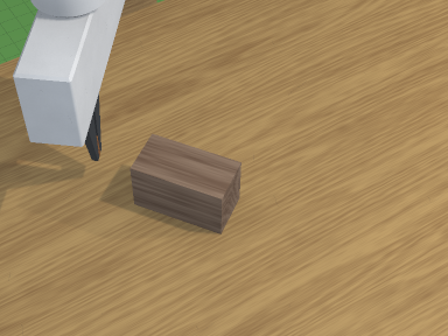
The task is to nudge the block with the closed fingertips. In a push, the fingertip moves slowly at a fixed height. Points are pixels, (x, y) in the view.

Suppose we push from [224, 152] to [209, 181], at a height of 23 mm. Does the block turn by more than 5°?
Yes
